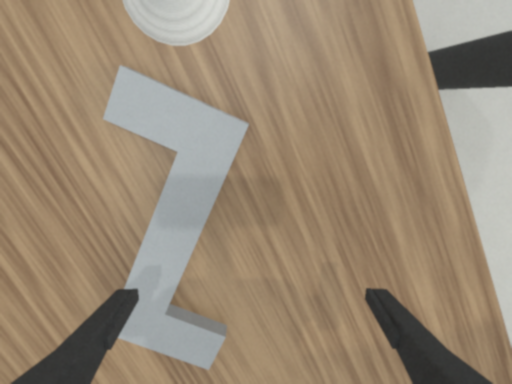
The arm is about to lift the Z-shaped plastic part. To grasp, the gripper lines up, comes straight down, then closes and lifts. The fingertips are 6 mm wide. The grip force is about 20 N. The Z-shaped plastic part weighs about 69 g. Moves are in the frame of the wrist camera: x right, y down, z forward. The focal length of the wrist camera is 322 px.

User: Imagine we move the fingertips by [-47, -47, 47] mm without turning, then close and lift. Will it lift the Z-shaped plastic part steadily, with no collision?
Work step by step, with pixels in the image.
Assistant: Open fingertips: [87, 185] and [255, 185]
Their height above the table: 5 mm
Way in: clear.
The fingers overlap it by 6 mm from their tips.
Width at the pads: 31 mm
Once gripped, the pads press on it about 20° from head-on.
Weight: about 69 g
Center of mass: [173, 235], 33 mm horizontally from the middle of where it's gripped
The pads can hold that.
Answer: Yes

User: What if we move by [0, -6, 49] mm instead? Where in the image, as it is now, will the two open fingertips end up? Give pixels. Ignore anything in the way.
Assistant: [170, 257] and [336, 257]

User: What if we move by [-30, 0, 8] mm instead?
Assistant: [78, 288] and [292, 287]

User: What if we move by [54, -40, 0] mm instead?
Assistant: [267, 199] and [492, 200]

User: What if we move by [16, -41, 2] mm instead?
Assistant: [177, 197] and [399, 198]

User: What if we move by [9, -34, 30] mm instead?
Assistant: [176, 209] and [362, 209]

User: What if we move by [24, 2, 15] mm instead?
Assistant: [202, 286] and [405, 286]
